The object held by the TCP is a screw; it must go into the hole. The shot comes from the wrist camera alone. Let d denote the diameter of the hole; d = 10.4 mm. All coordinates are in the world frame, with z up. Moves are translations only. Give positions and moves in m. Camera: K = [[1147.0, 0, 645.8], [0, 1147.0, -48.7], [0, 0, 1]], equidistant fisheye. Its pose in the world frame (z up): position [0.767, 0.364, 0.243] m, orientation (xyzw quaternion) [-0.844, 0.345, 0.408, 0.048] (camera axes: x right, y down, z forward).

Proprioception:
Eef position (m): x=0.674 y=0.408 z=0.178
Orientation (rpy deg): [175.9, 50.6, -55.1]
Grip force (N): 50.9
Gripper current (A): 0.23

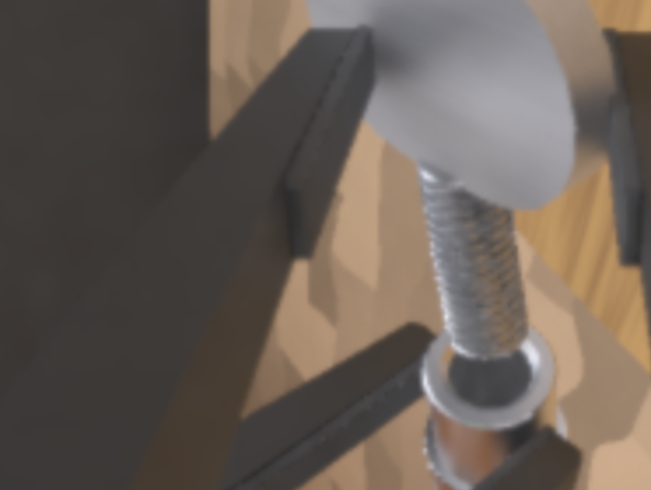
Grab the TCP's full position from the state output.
x=0.674 y=0.408 z=0.178
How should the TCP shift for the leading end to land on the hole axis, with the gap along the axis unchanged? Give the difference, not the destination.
x=0.000 y=-0.002 z=0.001
